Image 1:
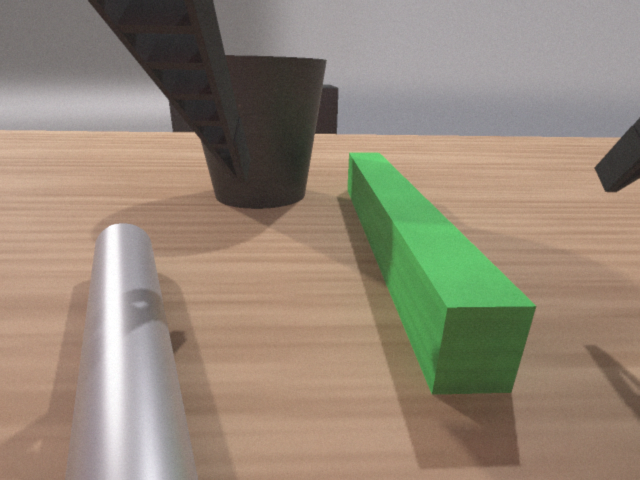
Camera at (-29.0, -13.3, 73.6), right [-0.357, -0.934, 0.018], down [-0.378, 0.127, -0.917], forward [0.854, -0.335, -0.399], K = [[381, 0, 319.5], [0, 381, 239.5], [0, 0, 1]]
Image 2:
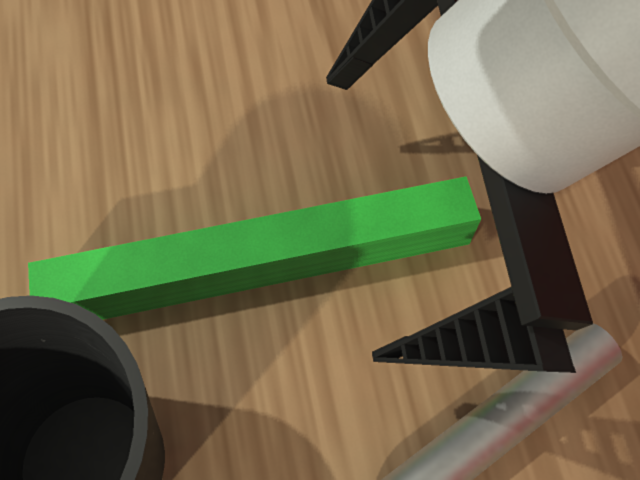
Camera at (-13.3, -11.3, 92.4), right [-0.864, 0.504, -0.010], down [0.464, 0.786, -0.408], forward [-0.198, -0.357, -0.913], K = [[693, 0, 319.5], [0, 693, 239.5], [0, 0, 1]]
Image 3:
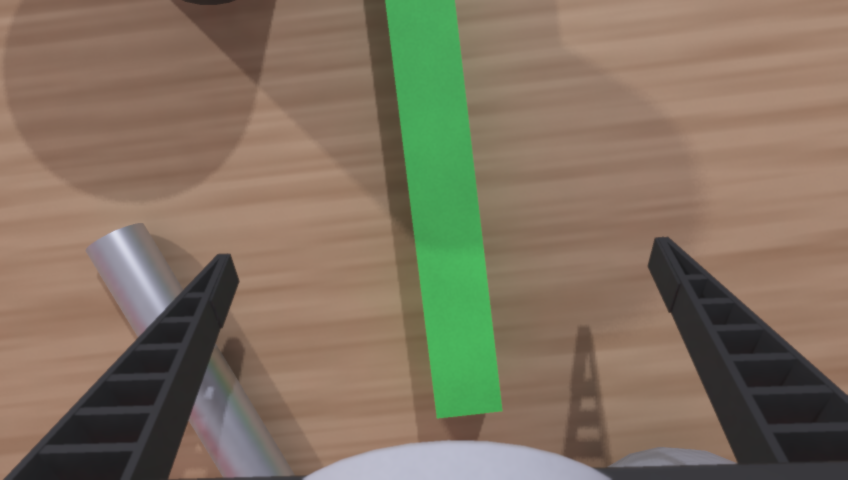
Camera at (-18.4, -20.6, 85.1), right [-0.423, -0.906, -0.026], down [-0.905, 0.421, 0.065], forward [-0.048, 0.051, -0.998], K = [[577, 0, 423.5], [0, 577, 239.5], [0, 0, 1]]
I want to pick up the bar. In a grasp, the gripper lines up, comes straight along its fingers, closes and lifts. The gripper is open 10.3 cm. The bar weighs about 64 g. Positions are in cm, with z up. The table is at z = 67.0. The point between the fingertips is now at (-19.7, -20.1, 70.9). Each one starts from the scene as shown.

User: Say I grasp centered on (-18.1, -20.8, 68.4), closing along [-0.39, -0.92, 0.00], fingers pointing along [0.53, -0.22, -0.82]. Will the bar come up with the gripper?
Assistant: Yes.

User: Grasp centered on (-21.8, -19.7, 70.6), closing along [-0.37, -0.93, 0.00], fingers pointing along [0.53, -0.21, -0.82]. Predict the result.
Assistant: The fingers miss it, and close on air.

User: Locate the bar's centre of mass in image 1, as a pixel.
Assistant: (393, 218)

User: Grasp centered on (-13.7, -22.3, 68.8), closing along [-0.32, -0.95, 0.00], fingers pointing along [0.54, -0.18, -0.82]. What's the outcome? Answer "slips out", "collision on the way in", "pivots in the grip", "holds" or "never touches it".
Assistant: holds

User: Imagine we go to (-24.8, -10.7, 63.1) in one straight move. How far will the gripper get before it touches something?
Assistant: About 3.7 cm

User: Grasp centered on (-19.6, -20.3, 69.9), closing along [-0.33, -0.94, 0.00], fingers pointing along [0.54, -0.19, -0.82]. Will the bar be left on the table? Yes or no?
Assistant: Yes

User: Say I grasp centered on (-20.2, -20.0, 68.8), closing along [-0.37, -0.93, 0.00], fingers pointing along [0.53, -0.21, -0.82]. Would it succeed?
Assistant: Yes.

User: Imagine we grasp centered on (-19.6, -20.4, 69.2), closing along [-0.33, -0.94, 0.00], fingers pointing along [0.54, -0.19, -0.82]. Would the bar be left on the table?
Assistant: No

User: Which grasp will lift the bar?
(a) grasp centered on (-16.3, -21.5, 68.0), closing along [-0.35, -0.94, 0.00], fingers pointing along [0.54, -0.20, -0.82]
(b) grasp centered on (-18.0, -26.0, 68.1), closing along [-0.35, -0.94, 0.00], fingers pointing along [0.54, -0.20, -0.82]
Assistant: (a)

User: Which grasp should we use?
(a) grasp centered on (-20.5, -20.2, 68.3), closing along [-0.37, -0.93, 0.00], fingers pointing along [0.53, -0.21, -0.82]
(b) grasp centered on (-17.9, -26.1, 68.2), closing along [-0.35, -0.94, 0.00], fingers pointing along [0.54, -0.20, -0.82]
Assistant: (a)
